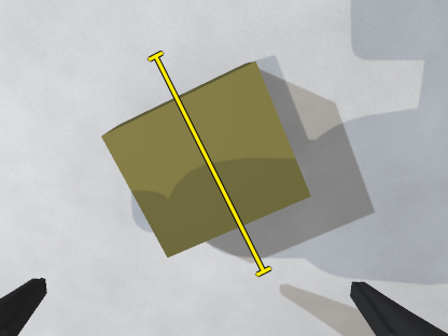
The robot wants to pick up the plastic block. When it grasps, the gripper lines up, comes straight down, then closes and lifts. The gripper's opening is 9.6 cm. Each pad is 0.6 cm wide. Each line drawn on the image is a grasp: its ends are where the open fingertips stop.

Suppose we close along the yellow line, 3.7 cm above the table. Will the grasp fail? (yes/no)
yes
